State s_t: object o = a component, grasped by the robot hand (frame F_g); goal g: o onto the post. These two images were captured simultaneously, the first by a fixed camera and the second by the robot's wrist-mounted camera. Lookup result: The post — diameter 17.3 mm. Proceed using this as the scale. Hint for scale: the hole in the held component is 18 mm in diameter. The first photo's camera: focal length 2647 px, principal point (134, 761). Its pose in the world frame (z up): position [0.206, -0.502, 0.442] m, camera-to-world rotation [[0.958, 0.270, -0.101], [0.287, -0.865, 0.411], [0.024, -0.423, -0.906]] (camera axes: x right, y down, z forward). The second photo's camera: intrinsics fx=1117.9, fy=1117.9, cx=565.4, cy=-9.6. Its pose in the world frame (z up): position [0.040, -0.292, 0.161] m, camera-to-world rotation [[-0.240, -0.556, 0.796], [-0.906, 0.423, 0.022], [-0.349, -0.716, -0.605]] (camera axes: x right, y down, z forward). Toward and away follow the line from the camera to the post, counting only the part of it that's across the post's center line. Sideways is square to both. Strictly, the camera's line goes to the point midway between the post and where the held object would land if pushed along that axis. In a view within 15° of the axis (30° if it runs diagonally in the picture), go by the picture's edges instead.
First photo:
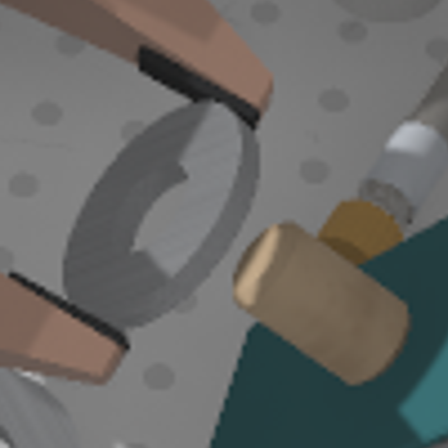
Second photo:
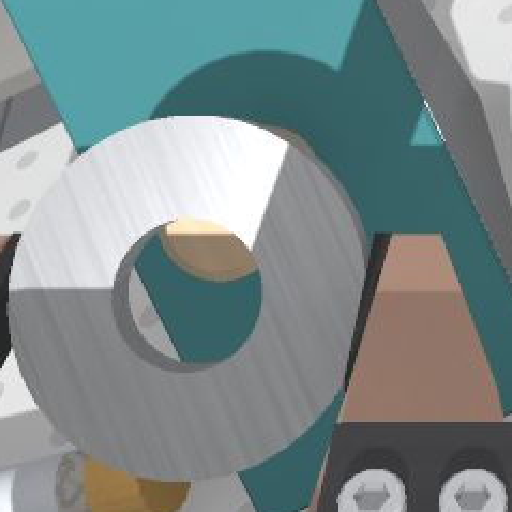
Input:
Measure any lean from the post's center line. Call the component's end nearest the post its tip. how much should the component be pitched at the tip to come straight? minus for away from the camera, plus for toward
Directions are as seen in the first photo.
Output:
+9.6°
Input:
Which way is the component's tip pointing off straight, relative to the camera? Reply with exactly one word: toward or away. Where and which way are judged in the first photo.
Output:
away
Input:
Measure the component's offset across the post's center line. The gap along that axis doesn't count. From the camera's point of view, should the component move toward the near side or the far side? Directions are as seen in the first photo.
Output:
Toward the near side.
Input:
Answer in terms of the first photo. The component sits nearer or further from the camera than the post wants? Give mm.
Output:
Further, 3.2 mm.
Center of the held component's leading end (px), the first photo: (170, 224)
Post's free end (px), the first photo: (257, 257)
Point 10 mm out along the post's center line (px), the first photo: (212, 226)
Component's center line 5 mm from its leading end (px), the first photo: (149, 208)
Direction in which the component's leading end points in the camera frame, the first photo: [0.70, 0.42, 0.58]
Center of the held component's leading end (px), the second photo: (201, 288)
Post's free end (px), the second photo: (214, 223)
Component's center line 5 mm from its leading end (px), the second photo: (187, 295)
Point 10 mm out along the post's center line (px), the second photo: (190, 244)
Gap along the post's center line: 15.5 mm
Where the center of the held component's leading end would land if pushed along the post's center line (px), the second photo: (237, 252)
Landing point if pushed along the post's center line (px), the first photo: (238, 272)
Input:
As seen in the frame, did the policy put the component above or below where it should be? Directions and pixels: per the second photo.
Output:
Below
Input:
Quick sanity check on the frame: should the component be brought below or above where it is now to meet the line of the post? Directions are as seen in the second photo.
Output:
Above
